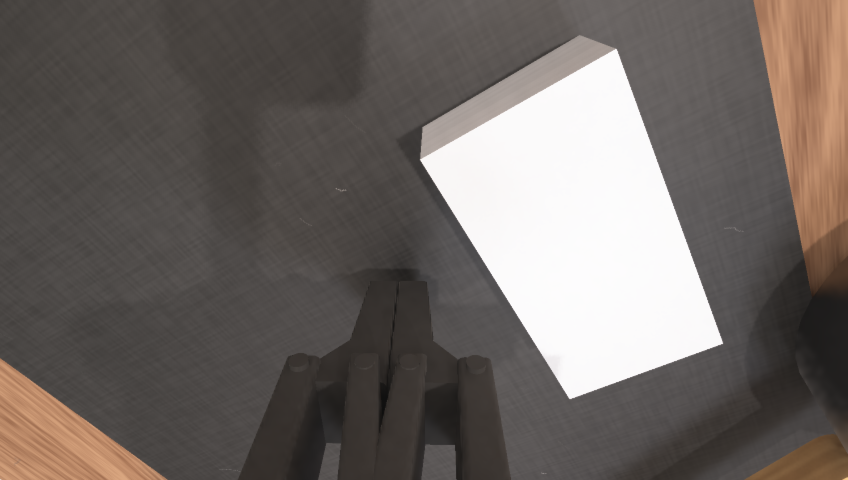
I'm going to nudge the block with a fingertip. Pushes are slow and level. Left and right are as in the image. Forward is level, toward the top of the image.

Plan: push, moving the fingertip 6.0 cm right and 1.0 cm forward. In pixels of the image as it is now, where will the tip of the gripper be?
[600, 284]

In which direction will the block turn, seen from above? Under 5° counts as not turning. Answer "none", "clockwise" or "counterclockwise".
counterclockwise

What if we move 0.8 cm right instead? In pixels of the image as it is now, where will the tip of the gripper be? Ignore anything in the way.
[426, 309]

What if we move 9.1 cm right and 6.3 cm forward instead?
[770, 106]

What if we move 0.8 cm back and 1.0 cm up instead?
[398, 351]

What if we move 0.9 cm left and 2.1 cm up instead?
[363, 357]
